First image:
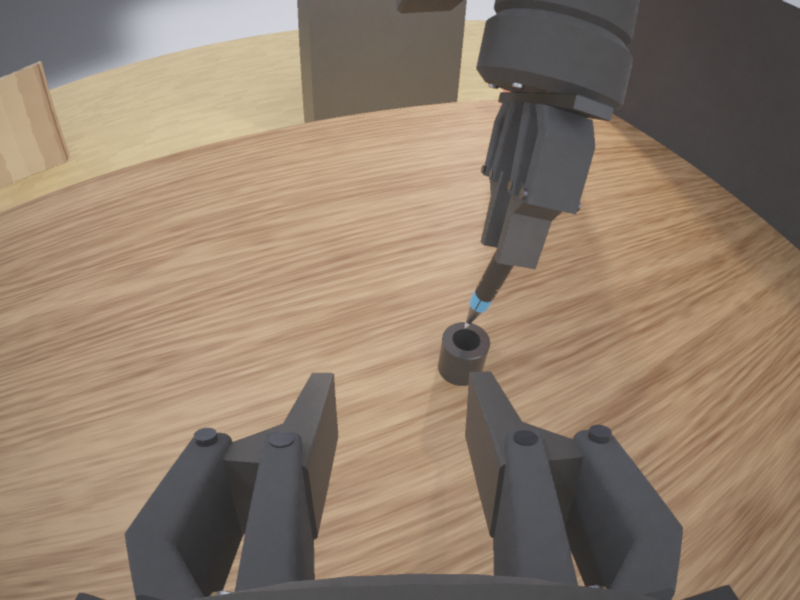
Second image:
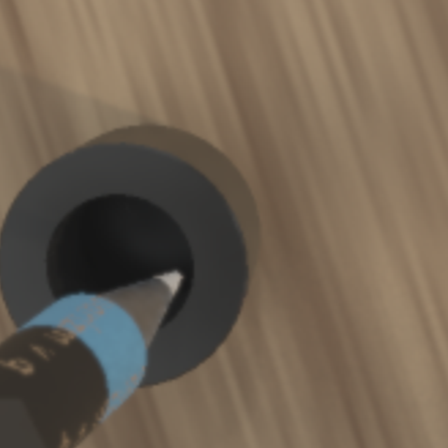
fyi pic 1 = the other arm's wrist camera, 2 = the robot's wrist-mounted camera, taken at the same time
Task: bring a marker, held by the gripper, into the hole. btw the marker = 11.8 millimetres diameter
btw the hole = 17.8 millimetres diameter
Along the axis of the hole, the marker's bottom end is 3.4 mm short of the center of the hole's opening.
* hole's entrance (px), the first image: (466, 339)
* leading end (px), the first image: (465, 327)
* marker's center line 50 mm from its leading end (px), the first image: (492, 281)
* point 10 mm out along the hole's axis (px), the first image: (468, 329)
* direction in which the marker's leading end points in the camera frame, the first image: [-0.17, 0.54, 0.82]
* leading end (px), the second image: (176, 276)
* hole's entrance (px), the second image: (118, 266)
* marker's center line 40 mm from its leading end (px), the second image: (42, 390)
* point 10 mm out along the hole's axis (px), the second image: (106, 281)
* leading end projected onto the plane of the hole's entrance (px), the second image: (179, 272)
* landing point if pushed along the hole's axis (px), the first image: (464, 330)
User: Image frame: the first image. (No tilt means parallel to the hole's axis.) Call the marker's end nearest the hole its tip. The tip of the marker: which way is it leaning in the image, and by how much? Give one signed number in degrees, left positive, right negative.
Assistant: 10.4°
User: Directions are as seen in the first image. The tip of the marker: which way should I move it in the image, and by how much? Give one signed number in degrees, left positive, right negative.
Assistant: -10.4°
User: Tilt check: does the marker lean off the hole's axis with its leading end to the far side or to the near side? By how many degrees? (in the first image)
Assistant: far side, 9.1°
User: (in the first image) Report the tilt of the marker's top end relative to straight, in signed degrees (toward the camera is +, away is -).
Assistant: +9.1°
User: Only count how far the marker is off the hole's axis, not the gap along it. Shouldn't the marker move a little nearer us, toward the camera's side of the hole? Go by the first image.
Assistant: Yes
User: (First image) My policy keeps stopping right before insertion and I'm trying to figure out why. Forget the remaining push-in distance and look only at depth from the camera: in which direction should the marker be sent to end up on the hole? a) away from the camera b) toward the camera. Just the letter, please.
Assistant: b
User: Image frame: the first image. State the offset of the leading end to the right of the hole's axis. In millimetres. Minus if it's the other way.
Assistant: -2.2
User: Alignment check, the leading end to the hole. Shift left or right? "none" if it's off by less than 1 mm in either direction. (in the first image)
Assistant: right
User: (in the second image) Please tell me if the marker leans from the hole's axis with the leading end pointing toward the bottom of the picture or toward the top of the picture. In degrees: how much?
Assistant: up, 6.7°
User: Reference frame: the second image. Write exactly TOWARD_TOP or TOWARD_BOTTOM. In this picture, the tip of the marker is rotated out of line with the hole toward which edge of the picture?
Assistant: TOWARD_TOP
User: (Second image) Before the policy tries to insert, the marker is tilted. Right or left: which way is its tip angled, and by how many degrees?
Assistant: Right, 12.0 degrees
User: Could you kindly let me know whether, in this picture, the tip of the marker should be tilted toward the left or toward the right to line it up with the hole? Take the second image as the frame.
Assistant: The tip should be tilted toward the left.
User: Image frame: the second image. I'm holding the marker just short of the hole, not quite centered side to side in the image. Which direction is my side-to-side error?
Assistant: Rightward.
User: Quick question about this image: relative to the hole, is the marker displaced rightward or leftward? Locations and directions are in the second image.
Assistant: It's displaced rightward.
